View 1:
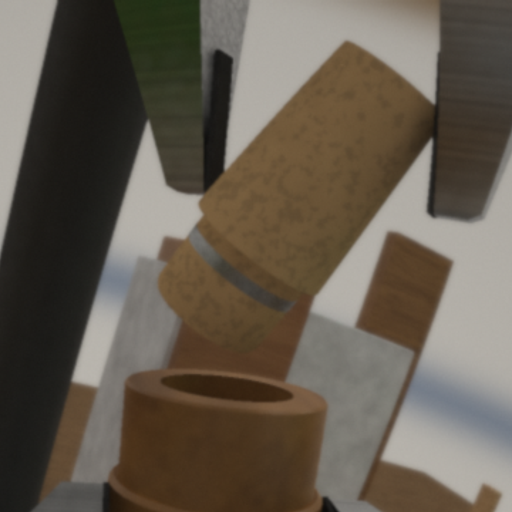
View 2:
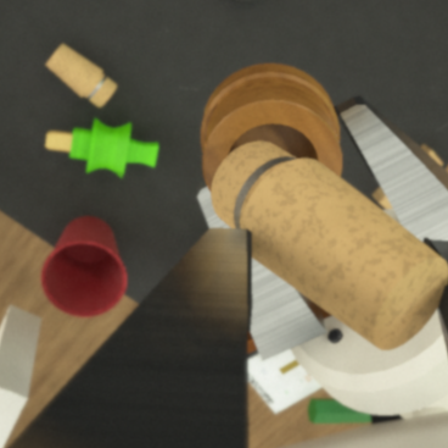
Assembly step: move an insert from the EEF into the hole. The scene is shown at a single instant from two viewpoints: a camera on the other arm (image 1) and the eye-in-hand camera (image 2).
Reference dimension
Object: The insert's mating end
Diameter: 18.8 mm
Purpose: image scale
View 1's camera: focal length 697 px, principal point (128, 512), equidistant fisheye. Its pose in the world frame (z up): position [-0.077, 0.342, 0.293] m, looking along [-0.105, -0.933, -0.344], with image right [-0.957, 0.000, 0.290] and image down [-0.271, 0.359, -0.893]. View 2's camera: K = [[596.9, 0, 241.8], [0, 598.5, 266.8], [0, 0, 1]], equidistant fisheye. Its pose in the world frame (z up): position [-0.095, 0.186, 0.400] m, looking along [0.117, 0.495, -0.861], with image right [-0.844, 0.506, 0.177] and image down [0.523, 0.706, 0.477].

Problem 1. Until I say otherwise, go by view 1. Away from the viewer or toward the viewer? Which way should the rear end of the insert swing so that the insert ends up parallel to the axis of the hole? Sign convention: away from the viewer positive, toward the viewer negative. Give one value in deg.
17
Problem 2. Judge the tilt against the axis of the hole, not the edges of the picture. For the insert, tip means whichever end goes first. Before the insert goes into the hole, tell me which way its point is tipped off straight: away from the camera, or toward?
Away
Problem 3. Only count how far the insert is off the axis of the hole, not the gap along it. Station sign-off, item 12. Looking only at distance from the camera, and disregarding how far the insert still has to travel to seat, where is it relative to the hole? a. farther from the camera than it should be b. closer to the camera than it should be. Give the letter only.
a
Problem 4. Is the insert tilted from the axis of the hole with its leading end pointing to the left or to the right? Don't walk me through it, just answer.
Left
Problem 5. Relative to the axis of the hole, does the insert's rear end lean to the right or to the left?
Right
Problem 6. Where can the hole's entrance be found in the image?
(227, 387)
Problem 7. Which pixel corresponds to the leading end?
(205, 314)
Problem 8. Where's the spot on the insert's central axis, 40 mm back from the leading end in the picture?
(370, 109)
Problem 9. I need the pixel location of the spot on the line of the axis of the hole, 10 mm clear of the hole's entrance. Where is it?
(234, 322)
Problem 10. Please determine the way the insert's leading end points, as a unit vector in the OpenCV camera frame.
[-0.53, 0.62, 0.58]
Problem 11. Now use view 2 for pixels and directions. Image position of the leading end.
(248, 182)
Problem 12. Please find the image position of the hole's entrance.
(272, 166)
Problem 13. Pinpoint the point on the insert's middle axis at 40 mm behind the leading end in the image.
(387, 285)
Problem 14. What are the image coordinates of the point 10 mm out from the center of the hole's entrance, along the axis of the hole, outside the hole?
(274, 187)
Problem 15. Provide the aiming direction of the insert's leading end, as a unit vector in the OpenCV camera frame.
[-0.56, -0.51, 0.66]
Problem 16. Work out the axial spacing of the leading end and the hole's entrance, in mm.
10.5 mm
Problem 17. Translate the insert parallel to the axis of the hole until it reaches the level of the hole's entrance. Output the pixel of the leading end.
(248, 160)
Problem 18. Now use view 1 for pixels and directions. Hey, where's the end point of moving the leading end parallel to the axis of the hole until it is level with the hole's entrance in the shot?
(199, 380)
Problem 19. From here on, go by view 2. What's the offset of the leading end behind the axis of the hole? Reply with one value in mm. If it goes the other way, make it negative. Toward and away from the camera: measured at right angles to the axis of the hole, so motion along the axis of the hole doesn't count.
-1.8
